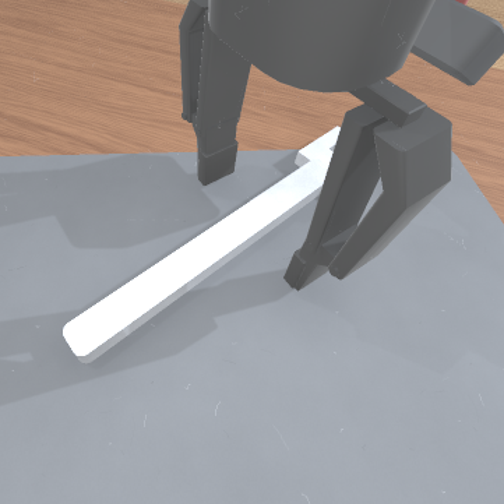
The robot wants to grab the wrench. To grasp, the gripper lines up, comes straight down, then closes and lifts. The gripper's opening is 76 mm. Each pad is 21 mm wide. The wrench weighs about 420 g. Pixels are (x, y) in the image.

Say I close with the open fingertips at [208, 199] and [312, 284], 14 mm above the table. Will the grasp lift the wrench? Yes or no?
No
